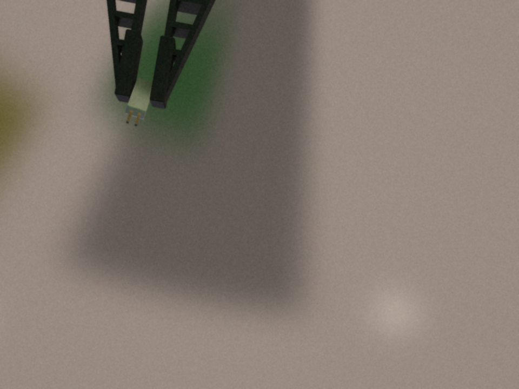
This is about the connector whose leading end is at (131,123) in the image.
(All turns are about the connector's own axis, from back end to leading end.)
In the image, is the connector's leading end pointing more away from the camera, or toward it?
toward
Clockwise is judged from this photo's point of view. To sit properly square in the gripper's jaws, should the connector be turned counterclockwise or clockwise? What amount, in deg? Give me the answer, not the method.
counterclockwise, 12°
